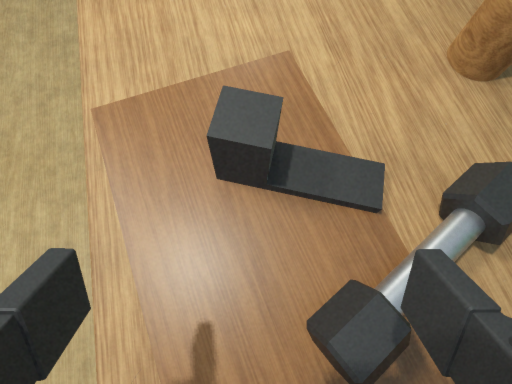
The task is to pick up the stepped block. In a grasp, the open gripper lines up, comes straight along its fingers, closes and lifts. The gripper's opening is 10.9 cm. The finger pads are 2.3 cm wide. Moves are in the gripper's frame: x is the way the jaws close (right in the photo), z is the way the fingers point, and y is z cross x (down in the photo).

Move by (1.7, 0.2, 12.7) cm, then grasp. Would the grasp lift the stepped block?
No

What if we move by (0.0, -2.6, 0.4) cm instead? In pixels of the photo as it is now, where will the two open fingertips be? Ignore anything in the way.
(73, 204) and (418, 206)

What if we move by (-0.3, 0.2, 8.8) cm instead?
(153, 186) and (331, 187)

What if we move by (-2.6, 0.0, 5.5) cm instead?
(88, 206) and (304, 207)

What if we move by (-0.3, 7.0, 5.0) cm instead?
(148, 319) and (335, 318)

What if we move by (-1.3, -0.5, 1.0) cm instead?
(59, 250) and (363, 250)

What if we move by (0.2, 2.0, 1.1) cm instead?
(115, 301) and (389, 300)

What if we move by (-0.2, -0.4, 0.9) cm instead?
(89, 255) and (392, 255)
